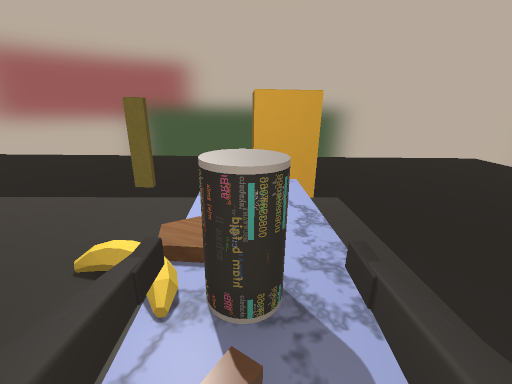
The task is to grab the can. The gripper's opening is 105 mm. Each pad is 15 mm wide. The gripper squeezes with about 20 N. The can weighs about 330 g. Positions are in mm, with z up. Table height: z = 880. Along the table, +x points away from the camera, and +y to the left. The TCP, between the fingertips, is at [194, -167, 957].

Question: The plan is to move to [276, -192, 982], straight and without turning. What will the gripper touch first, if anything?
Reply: The can
